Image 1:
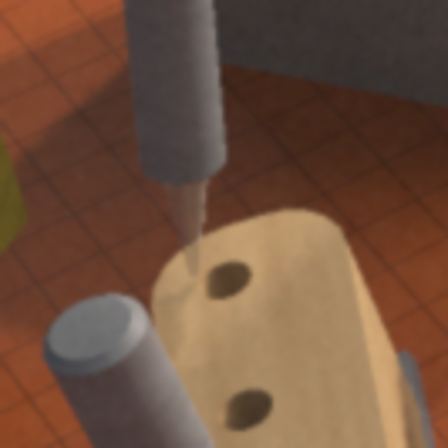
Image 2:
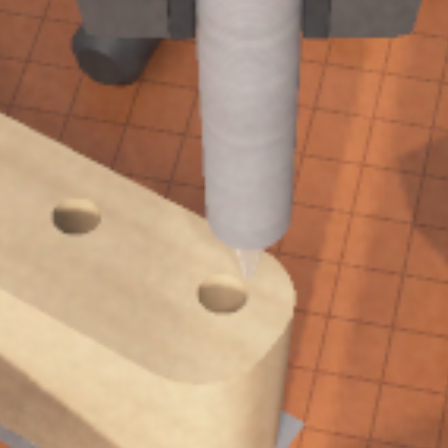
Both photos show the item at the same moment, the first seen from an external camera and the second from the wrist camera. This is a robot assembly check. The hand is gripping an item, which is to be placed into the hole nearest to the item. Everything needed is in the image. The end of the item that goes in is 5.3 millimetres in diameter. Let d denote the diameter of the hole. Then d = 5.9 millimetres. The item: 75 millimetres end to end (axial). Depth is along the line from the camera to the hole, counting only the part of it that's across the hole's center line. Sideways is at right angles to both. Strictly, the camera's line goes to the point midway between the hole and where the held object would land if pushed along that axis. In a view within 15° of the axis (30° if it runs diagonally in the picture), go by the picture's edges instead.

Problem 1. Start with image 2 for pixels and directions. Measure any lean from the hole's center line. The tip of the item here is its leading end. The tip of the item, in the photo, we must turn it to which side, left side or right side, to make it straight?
left

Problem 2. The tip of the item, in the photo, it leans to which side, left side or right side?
right

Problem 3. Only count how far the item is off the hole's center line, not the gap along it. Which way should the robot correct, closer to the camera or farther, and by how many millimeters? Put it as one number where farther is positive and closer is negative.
-2.0 mm

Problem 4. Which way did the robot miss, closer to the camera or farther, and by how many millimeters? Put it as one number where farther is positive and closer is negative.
+2.0 mm

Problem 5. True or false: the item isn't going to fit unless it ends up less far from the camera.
True

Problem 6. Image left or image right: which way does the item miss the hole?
Image right

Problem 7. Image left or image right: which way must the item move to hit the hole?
Image left

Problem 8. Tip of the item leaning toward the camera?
No

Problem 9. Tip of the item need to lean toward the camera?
Yes

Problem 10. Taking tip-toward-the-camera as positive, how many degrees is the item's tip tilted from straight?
-14.9 degrees
